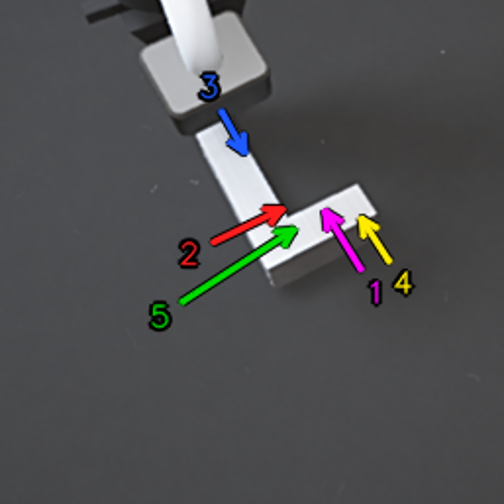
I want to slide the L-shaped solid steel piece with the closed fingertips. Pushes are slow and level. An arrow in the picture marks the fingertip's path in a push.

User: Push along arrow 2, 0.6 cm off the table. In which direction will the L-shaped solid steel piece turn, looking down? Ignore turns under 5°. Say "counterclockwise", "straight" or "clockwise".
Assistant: straight
